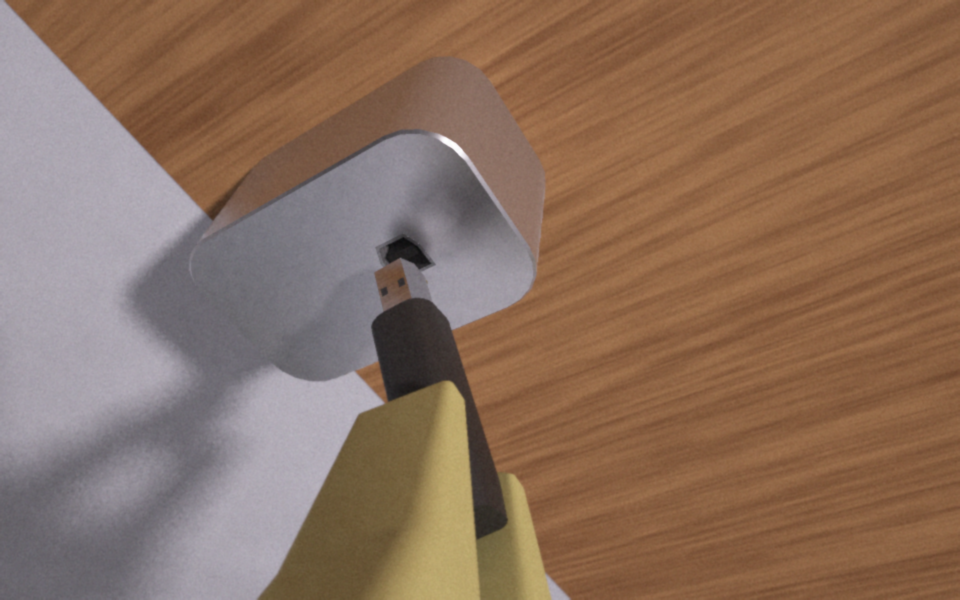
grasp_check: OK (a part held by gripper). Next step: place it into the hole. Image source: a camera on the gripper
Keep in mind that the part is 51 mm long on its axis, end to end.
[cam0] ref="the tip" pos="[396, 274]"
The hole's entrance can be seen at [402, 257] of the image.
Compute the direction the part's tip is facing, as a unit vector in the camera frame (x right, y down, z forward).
[-0.27, -0.73, 0.63]

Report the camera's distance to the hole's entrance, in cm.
14.3 cm

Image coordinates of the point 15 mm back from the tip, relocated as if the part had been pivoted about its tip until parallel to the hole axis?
[378, 327]

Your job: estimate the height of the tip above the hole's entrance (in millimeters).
5.7 mm

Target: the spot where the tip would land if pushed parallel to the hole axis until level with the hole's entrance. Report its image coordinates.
[402, 257]

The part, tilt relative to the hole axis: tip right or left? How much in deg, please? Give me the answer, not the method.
Left, 25°

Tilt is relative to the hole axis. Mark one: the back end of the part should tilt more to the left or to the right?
left

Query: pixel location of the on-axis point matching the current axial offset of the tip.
[396, 275]

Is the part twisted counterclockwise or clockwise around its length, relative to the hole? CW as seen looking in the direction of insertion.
Clockwise

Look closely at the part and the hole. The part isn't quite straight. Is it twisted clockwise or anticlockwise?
clockwise

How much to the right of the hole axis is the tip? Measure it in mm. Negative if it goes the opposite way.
0.0

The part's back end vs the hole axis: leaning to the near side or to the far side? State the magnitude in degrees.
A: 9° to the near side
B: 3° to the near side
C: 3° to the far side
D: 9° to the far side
C
